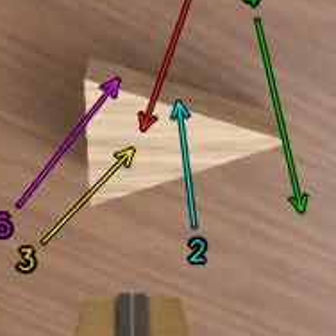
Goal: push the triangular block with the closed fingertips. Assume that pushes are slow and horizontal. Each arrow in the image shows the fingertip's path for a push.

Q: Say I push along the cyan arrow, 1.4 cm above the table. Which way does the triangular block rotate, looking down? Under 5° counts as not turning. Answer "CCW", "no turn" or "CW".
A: CCW
